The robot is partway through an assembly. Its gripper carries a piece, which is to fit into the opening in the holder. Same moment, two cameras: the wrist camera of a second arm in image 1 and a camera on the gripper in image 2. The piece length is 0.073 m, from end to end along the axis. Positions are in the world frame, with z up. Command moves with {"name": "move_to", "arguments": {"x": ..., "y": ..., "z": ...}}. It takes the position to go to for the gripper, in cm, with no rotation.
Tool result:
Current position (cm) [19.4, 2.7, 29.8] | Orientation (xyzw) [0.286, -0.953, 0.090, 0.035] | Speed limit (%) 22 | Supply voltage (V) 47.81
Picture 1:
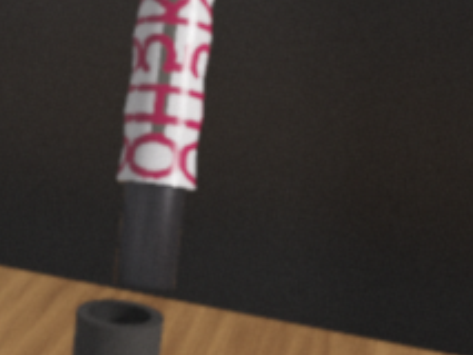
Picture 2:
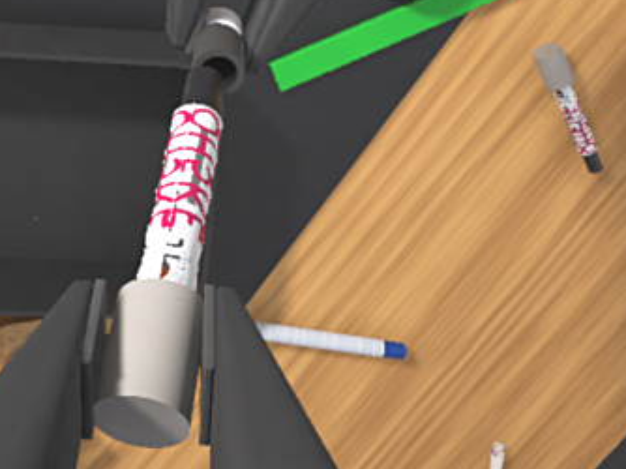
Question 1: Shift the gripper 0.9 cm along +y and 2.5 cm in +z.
{"name": "move_to", "arguments": {"x": 19.4, "y": 3.6, "z": 32.3}}
